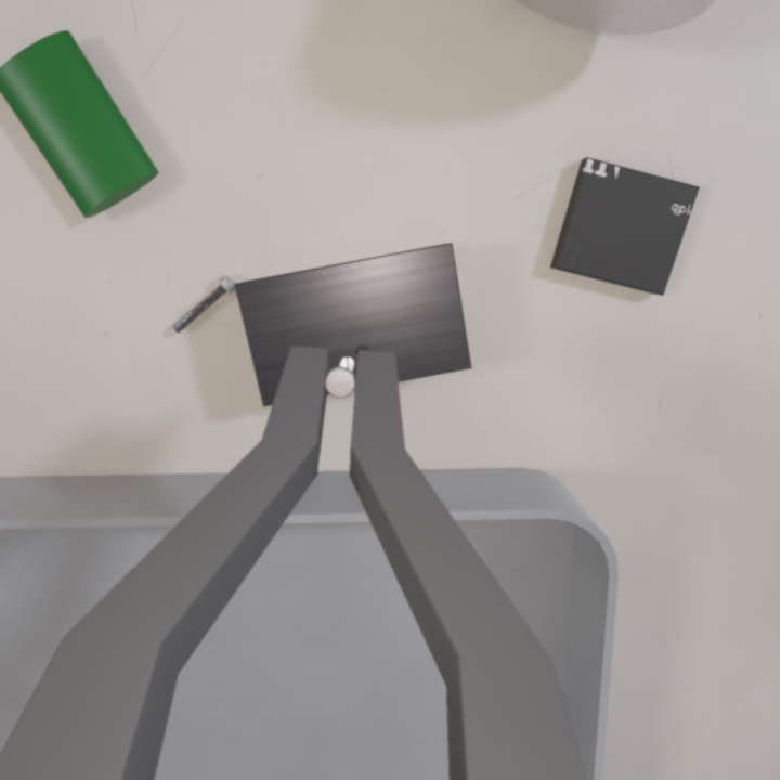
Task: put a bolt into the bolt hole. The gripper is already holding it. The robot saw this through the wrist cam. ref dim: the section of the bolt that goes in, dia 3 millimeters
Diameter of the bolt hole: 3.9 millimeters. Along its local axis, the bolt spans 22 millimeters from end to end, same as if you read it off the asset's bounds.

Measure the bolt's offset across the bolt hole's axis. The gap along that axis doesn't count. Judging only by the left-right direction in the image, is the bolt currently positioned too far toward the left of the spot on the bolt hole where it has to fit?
Yes
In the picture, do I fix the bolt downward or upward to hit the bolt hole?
Fix it downward in the picture.
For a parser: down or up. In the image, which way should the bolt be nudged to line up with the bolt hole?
down
